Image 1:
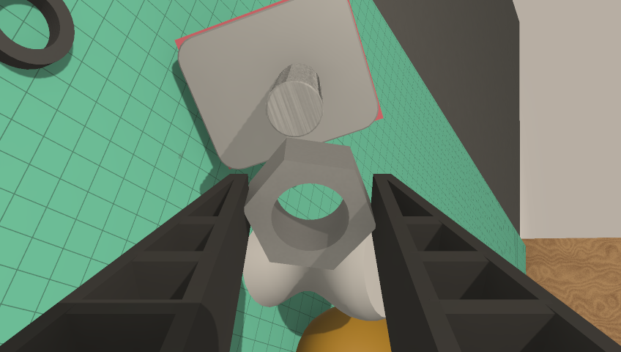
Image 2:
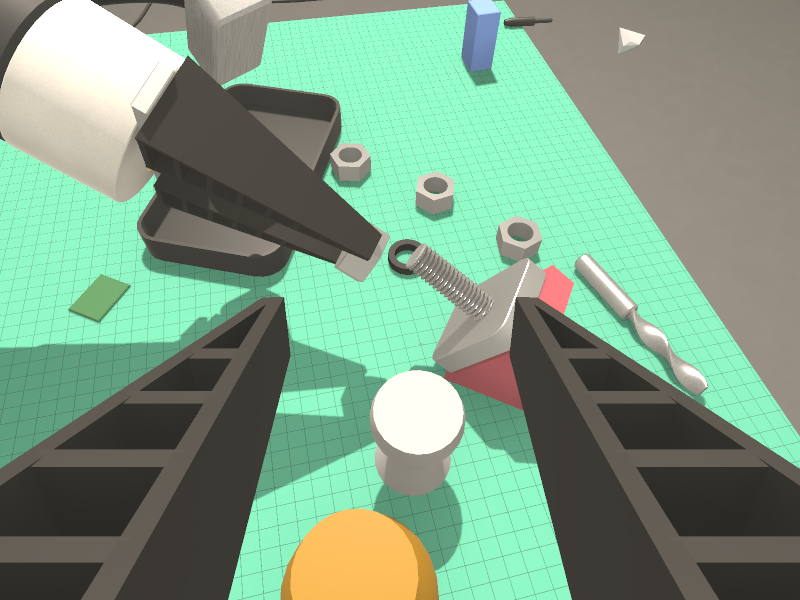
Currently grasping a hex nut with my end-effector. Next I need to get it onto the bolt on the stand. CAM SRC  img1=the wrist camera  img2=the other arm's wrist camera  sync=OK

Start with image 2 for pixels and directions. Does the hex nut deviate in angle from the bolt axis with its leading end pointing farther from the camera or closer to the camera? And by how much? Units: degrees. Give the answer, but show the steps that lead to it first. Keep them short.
If it were straight, the hex nut would be seen about 82° from end-on
It's seen about 80° from end-on
Its rear end leans 82 - 80 = 2° closer to the camera, so its leading end points farther from the camera
Answer: Farther, 2°
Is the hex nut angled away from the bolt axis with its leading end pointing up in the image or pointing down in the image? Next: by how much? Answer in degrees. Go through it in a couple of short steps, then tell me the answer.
Leading end at [373, 259]
10 mm back along its center line: [356, 248]
If it were straight, that would be at [357, 246]
The difference has a component of 2.0 px down in the image
At about 2.09 px/mm, that's 2.0 / 2.09 = 1.0 mm
Its rear end leans asin(1.0 / 10) = 6° that way, so its leading end points up in the image
Answer: Up, 6°
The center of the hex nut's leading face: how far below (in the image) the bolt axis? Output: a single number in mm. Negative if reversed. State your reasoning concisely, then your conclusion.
Leading end at [373, 259], bolt at [415, 254]
Gap along the axis ≈ 16.7 mm
Pushed straight on, it lands at [400, 279]
Its miss has a component of 29.0 px down in the image
Scale that way ≈ 2.01 px/mm
Offset = 29.0 / 2.01 = 14.4 mm
Answer: 14.4
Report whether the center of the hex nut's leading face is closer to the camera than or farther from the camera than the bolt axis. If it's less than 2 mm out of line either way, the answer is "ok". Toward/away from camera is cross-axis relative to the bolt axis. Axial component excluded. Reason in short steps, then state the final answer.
Leading end at [373, 259], bolt at [415, 254]
Gap along the axis ≈ 16.7 mm
Pushed straight on, it lands at [400, 279]
Its miss has a component of 3.7 px closer to the camera
Scale that way ≈ 0.41 px/mm
Offset = 3.7 / 0.41 = 9.0 mm
Answer: Closer
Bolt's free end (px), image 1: [294, 109]
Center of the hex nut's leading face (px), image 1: [310, 189]
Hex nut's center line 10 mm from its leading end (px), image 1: [310, 210]
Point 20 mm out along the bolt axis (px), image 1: [291, 127]
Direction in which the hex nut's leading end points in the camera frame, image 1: [0.00, -0.43, 0.90]
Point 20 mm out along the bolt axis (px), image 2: [384, 230]
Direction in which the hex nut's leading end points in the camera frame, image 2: [0.83, 0.50, 0.25]
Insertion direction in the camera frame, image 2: [0.78, 0.59, 0.23]
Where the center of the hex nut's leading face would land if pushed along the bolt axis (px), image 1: [310, 168]
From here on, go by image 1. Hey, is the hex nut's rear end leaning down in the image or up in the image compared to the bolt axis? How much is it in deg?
Down, 6°
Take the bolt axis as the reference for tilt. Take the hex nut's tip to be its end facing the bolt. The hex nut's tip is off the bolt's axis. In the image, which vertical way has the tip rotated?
Up
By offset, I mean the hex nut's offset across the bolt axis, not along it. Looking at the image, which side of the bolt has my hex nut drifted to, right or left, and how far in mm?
Right, 4.2 mm
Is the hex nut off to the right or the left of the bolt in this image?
The right
